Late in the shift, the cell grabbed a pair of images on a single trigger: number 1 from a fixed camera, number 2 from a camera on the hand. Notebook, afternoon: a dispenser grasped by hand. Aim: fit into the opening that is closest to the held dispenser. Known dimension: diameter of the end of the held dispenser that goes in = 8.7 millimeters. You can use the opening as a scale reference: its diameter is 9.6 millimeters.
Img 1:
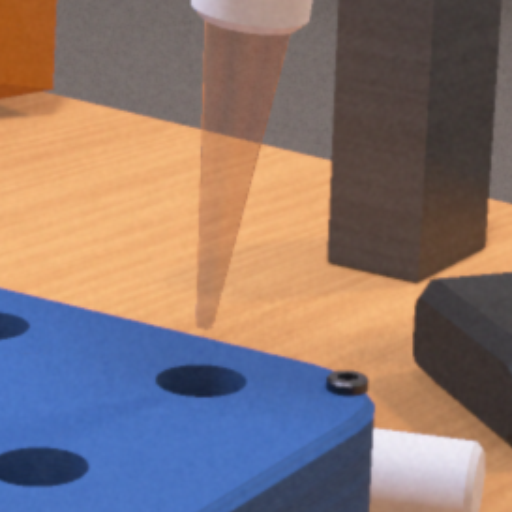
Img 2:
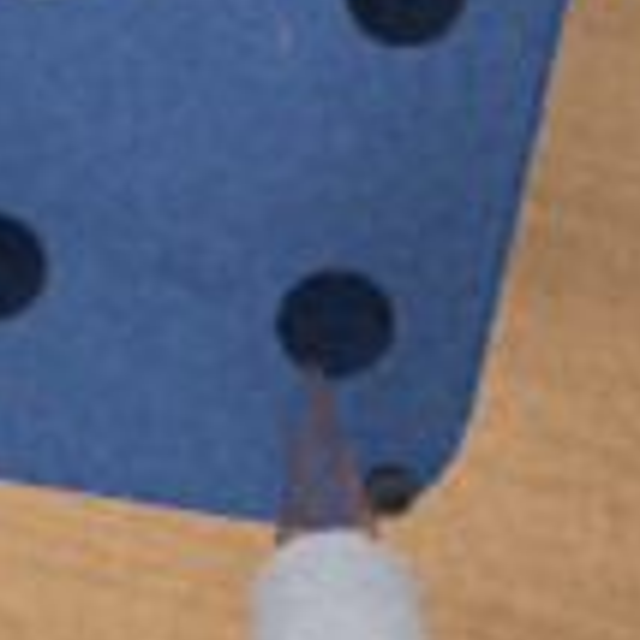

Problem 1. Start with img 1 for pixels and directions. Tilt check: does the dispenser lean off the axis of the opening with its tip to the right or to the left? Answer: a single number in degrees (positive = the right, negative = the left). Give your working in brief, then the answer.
Tip at (204, 326)
30 mm back along its center line: (245, 46)
If it were straight, that would be at (212, 41)
The difference has a component of 33.0 px to the right
At about 10.11 px/mm, that's 33.0 / 10.11 = 3.3 mm
Its tail end leans asin(3.3 / 30) = 6° that way, so its tip points to the left
So: -6

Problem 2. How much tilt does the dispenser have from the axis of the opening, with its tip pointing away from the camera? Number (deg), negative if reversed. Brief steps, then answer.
If it were straight, the dispenser would be seen about 70° from end-on
It's seen about 69° from end-on
Its tail end leans 70 - 69 = 1° nearer to the camera, so its tip points further from the camera
So: 1

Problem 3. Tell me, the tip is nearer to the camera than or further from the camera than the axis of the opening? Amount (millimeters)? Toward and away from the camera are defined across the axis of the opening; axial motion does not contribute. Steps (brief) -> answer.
Img 1: tip at (204, 326), opening at (201, 380)
Img 2: tip at (309, 369), opening at (336, 324)
Let g be the gap along the axis, d the offset away from img 1's camera, and s the offset to the right in img 1
s ≈ 0.2 mm
In img 1 it looks 5.6 mm out along the axis: 0.93 g + 0.36 d = 5.6
In img 2 it looks -2.5 mm across the axis (right is positive): 0.97 d + 0.26 s = -2.5
Solving: g = 7.0 mm, d = -2.6 mm
So: Nearer, 2.6 mm
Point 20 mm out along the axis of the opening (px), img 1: (206, 197)
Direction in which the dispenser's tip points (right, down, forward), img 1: [-0.15, 0.93, 0.32]
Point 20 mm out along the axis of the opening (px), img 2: (348, 420)
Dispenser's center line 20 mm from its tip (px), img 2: (322, 501)
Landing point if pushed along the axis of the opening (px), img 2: (306, 337)
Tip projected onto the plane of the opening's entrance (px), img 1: (202, 389)

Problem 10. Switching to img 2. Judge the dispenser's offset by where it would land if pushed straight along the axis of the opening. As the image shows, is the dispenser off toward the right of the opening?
No
